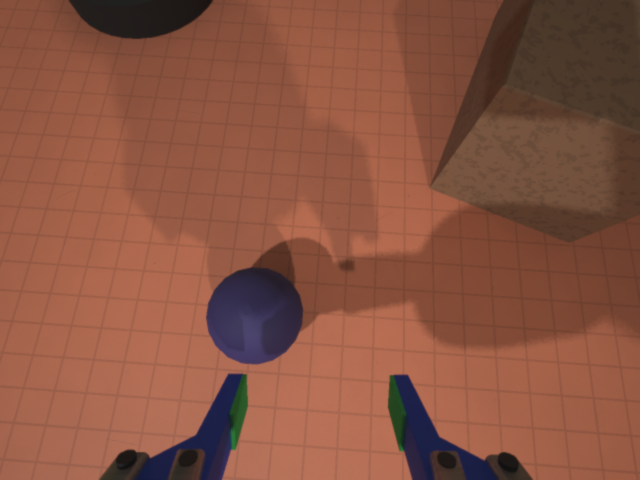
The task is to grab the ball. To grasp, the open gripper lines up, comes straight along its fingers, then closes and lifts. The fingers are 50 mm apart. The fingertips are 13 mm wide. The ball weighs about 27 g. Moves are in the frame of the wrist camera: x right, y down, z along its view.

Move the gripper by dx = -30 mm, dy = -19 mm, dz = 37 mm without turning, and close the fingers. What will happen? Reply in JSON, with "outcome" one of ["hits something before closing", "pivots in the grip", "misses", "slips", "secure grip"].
{"outcome": "secure grip"}

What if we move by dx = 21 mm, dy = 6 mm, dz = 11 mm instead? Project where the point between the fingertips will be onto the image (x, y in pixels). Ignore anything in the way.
(373, 394)

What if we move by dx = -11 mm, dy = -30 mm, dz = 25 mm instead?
(292, 294)
